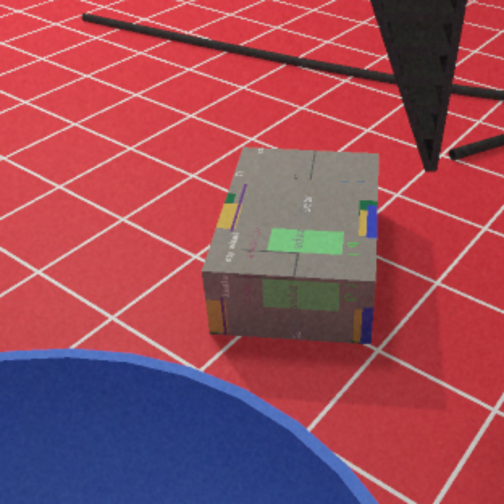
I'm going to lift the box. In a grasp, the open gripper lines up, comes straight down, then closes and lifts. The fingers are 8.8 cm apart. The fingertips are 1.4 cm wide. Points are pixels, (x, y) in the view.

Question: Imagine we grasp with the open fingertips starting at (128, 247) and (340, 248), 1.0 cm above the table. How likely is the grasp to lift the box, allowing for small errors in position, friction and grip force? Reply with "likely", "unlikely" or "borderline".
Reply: unlikely
